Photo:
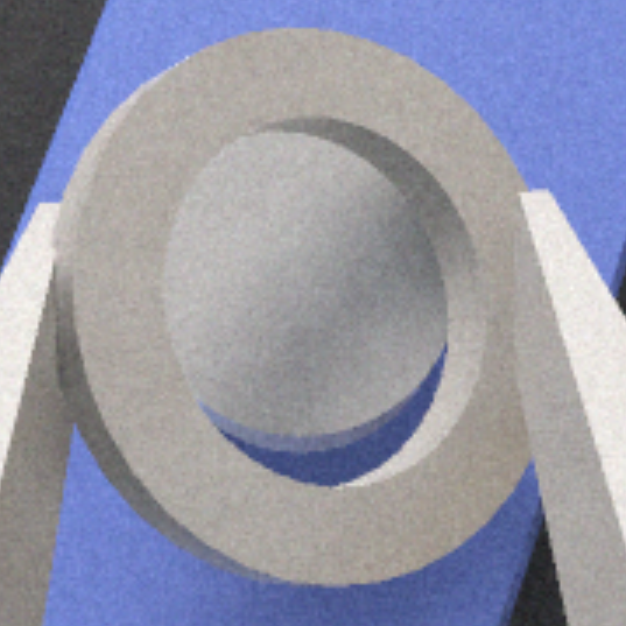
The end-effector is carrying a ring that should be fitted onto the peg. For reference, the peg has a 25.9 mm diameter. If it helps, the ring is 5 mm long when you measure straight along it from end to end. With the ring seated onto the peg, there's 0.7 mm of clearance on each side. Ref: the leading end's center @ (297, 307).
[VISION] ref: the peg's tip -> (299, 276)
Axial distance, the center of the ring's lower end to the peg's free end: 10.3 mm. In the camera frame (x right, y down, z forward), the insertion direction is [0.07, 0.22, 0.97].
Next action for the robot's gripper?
Swing the ring's upper end 29.2 degrees left, pivoting on its leading end. Shift the ring 0.4 cm up in the image. Then push it straight on.
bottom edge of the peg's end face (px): (301, 436)
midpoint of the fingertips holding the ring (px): (293, 275)
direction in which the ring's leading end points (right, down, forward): [-0.43, 0.20, 0.88]
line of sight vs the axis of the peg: 9.4 degrees
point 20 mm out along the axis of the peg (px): (300, 230)
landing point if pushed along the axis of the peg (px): (296, 326)
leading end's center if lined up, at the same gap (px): (299, 254)
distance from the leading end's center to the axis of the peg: 0.4 cm
